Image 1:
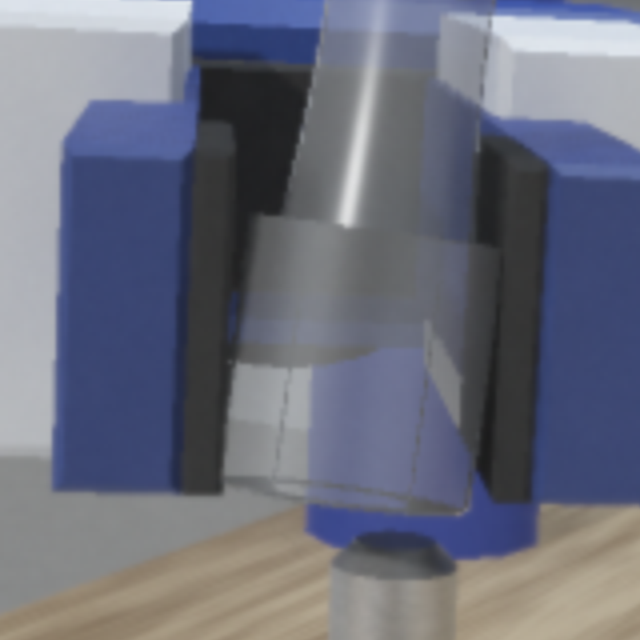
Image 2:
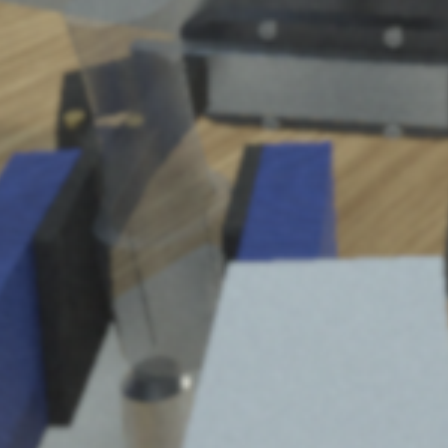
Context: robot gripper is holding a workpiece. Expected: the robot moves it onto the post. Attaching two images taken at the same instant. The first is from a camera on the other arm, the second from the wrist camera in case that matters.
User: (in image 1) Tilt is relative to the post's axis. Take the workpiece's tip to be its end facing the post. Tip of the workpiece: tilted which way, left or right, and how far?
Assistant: 5° to the left

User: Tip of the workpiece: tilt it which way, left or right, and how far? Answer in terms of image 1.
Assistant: 5° to the right

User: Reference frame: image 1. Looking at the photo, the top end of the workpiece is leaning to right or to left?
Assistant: right

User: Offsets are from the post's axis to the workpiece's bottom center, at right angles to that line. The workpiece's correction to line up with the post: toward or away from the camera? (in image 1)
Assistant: Away

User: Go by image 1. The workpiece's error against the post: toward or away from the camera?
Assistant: Toward

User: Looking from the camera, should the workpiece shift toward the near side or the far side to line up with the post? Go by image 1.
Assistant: Far side

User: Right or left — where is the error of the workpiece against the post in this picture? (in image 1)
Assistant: Left

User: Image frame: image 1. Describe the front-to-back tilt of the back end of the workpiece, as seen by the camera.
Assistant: Leaning away from the camera
